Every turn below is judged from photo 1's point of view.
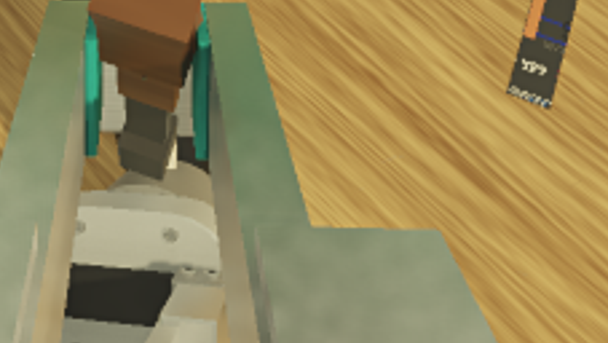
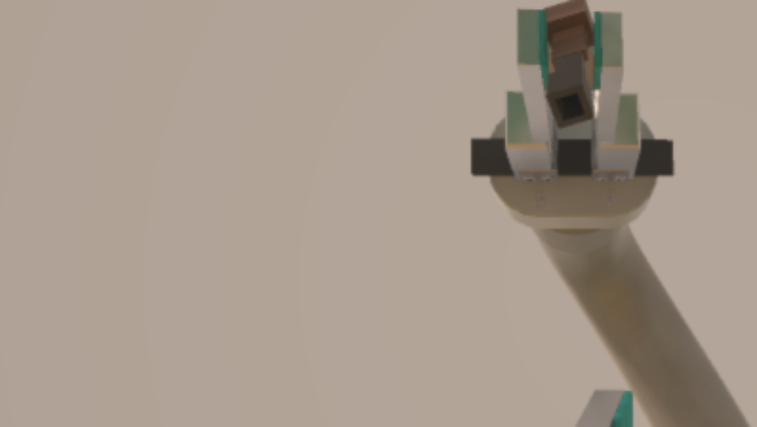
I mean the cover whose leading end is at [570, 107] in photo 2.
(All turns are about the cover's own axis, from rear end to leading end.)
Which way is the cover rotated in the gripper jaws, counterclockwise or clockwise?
Clockwise
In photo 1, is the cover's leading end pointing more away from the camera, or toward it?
Away
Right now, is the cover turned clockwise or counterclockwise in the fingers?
Clockwise
